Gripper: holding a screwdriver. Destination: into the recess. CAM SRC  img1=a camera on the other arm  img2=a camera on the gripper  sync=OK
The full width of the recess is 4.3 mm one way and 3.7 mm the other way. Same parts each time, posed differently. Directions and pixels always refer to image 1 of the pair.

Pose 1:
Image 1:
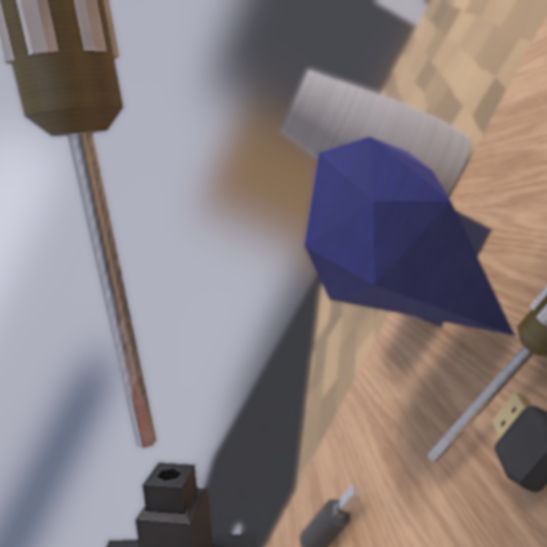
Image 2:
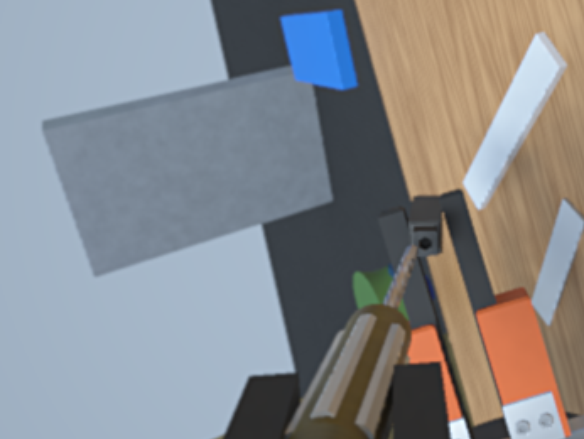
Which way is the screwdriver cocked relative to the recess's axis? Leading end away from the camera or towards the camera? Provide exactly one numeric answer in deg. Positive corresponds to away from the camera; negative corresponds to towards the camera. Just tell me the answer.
-2

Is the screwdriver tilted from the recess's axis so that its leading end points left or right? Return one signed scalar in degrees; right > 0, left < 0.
4
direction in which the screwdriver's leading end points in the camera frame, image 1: [0.11, 0.94, 0.33]

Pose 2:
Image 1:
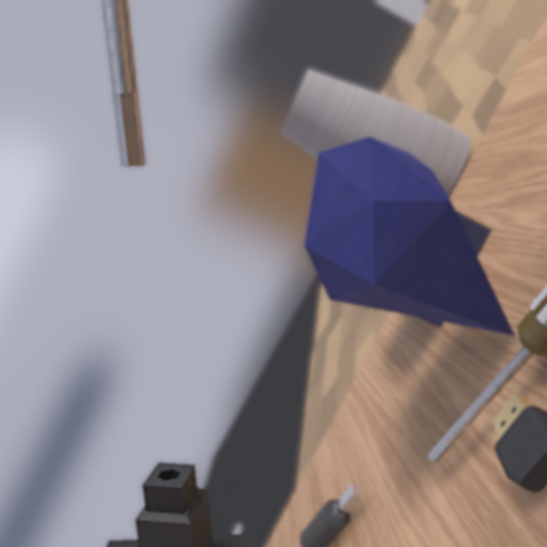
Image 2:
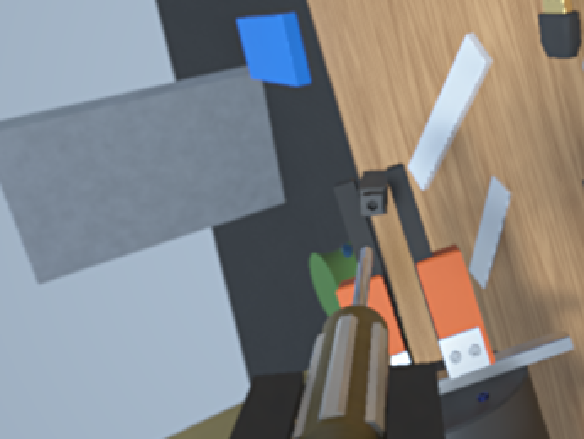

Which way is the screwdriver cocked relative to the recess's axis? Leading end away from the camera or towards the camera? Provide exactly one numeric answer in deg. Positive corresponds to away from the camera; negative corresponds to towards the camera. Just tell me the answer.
0

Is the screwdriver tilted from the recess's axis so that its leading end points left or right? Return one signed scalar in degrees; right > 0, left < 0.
0
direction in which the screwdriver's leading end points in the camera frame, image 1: [0.03, 0.94, 0.35]

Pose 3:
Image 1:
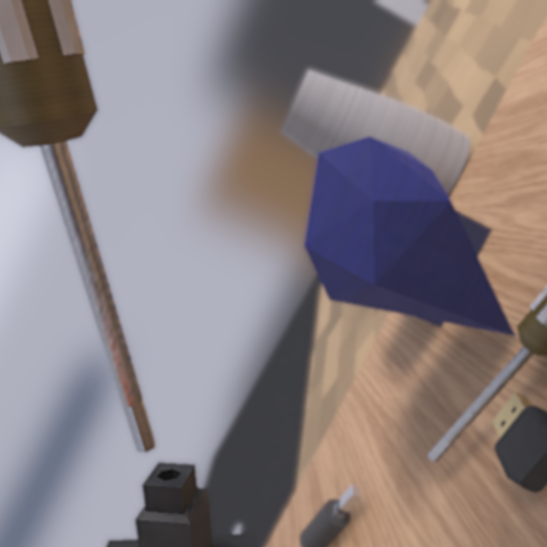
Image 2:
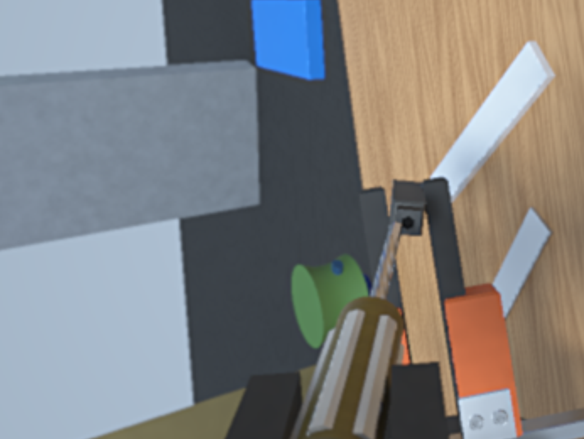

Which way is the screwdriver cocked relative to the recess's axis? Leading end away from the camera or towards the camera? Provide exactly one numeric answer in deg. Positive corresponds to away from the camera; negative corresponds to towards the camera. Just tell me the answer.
5

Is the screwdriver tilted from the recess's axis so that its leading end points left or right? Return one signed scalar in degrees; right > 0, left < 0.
8
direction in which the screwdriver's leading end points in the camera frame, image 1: [0.14, 0.88, 0.45]

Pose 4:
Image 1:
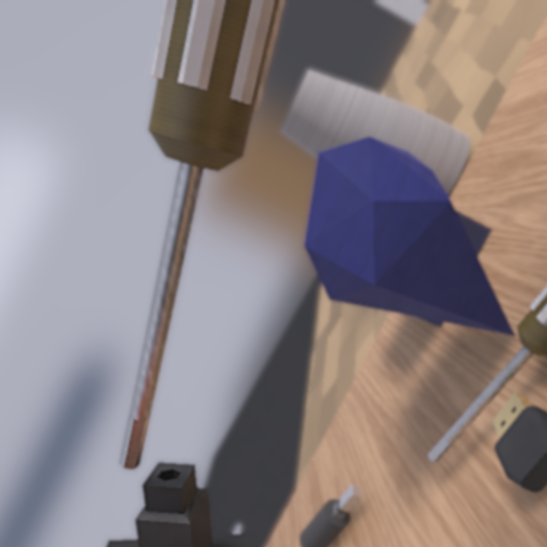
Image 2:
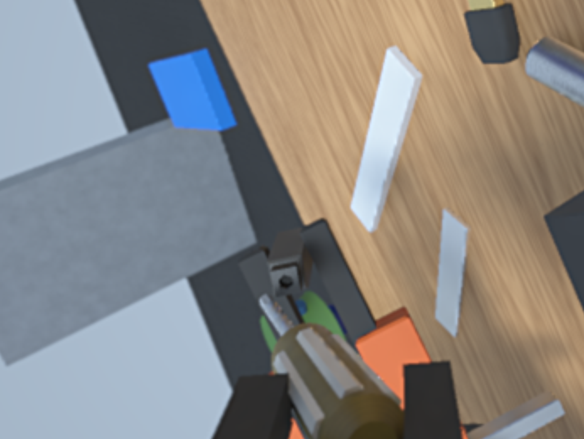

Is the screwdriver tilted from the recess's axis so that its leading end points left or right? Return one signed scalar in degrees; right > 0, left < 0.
-17
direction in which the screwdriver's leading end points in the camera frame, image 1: [-0.26, 0.91, 0.31]

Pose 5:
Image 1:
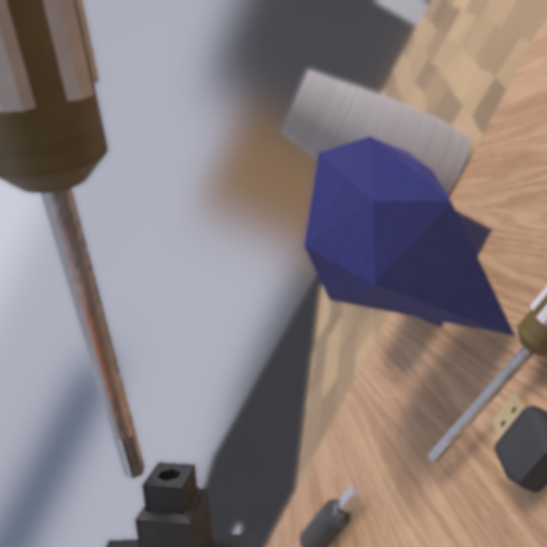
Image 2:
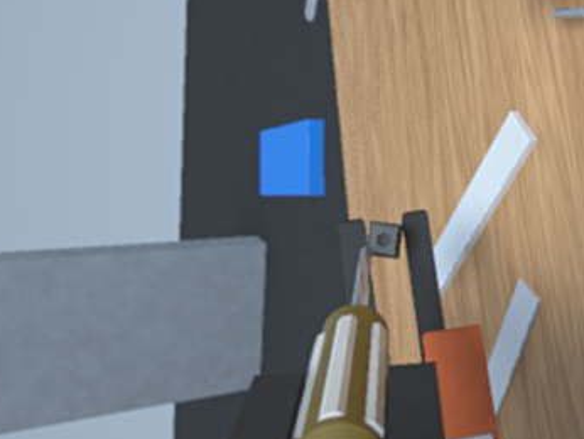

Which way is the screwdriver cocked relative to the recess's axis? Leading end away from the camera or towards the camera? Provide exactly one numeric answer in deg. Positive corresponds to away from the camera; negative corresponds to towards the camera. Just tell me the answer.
17

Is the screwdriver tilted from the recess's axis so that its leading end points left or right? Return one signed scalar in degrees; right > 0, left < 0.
5
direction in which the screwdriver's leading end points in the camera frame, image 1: [0.03, 0.79, 0.61]
